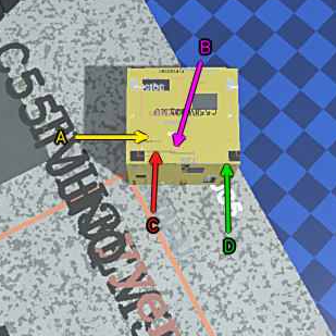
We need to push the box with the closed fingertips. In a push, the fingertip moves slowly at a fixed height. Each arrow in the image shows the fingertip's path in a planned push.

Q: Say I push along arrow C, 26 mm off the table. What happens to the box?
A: It slides, and turns clockwise by about 25° (seen from above).
